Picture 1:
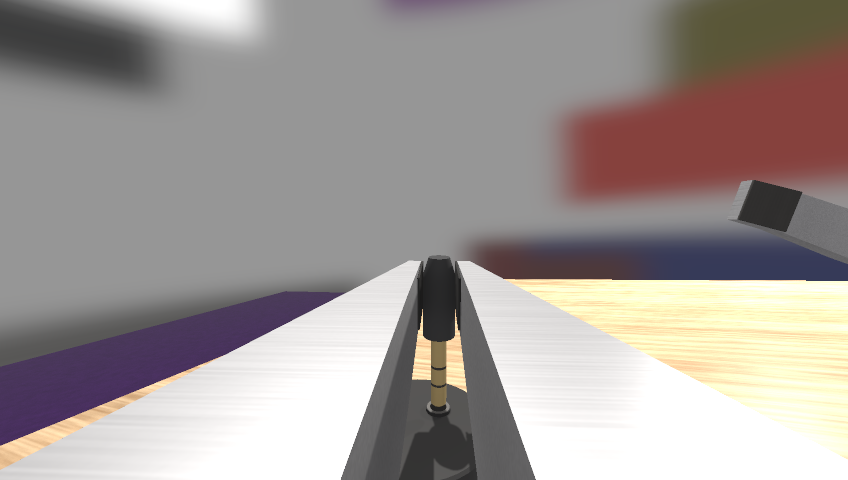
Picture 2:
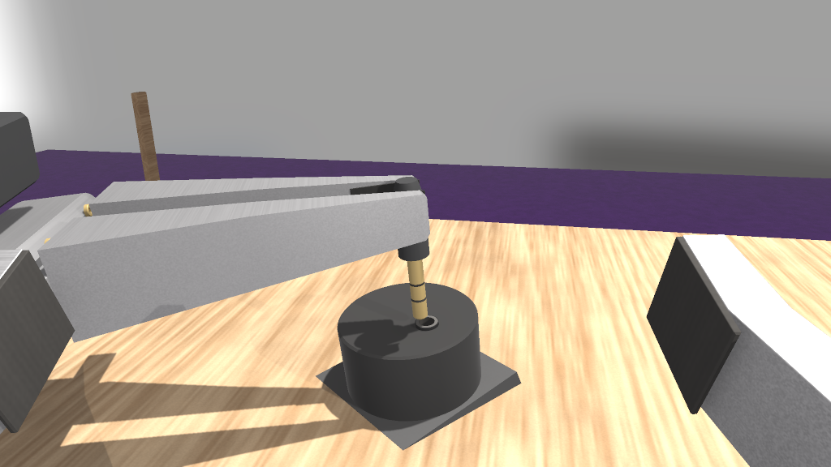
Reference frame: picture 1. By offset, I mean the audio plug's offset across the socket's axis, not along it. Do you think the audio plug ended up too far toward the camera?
Yes

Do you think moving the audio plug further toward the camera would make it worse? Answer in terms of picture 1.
Yes
